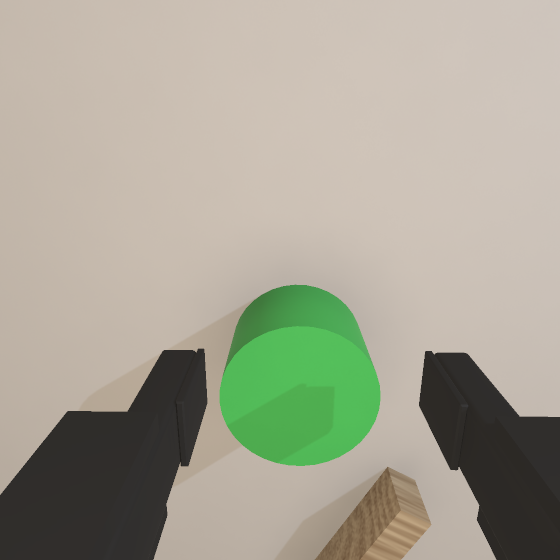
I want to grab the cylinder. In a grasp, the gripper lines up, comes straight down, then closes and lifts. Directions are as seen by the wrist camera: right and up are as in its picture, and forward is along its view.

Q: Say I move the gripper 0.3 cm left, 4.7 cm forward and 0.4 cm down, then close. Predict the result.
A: It's held firmly, and lifts cleanly.

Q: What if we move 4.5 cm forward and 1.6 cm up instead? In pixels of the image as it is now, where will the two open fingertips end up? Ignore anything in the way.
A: [222, 319] and [390, 320]
